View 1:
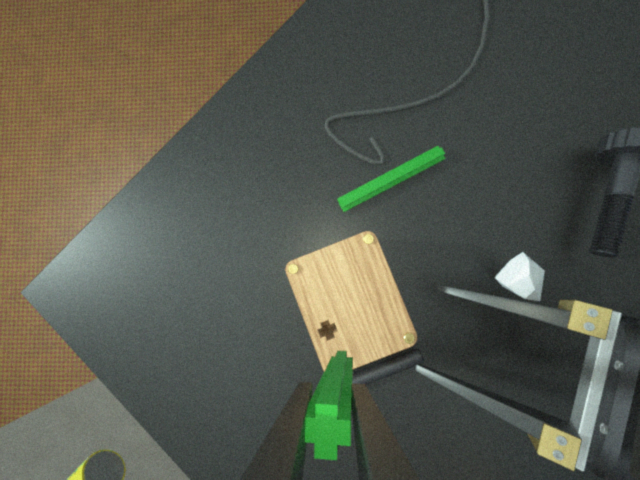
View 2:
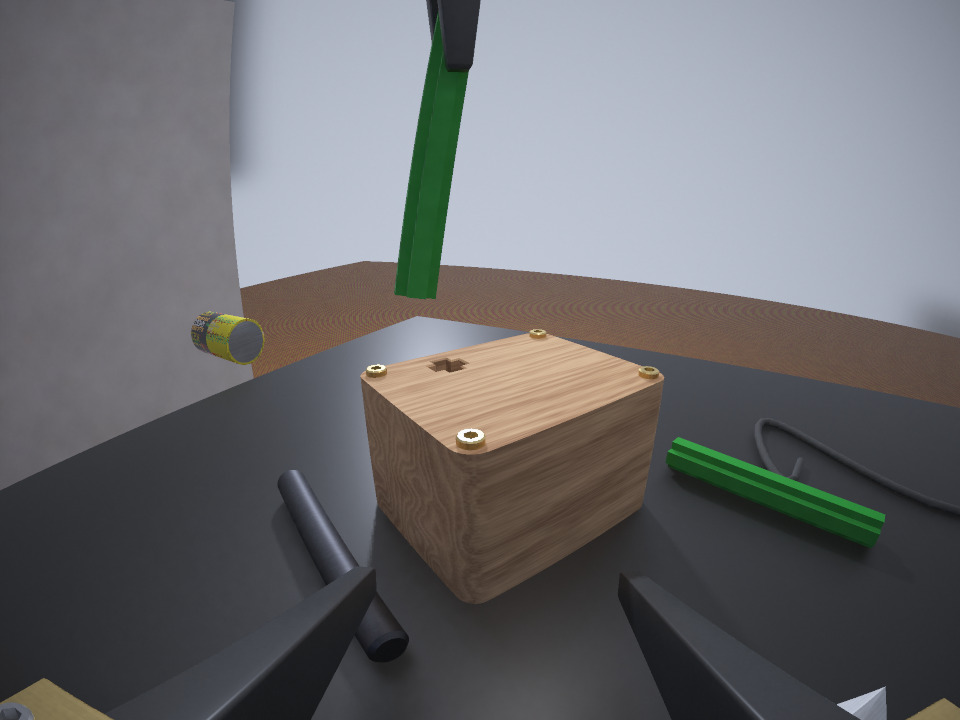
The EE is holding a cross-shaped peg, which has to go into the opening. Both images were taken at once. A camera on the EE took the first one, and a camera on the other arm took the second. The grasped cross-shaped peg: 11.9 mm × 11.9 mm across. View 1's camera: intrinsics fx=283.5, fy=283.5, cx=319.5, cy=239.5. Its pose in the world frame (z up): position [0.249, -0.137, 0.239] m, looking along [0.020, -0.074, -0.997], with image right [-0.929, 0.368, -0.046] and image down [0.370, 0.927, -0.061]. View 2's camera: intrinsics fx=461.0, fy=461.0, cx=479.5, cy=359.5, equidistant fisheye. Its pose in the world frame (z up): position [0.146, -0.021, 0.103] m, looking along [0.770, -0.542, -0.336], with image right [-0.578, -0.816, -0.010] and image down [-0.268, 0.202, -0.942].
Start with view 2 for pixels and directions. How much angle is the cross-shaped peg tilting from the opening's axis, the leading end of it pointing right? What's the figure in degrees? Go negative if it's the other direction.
-9
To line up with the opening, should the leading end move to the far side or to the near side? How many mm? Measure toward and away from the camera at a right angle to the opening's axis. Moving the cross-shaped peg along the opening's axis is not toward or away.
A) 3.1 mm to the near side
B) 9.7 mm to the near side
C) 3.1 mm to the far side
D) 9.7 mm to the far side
D
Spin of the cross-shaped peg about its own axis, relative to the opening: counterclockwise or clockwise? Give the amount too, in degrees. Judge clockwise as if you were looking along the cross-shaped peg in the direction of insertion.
Clockwise, 22°
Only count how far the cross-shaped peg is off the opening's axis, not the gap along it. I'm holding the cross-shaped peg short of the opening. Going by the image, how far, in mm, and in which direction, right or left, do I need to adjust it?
9.5 mm, right
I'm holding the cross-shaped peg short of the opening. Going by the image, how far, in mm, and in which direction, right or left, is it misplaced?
9.5 mm, left
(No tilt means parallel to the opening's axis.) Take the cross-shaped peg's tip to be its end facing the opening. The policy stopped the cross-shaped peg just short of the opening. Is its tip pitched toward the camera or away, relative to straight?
Its tip is pitched toward the camera.
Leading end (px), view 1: (342, 361)
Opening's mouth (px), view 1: (327, 330)
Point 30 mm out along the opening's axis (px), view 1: (326, 344)
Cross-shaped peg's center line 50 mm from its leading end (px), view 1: (336, 385)
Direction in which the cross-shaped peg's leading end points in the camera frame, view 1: [0.12, 0.23, 0.97]
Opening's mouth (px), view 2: (447, 364)
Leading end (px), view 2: (414, 296)
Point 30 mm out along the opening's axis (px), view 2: (445, 274)
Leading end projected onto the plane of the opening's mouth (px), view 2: (418, 376)
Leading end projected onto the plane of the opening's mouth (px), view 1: (340, 347)
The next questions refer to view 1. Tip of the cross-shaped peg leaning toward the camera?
No
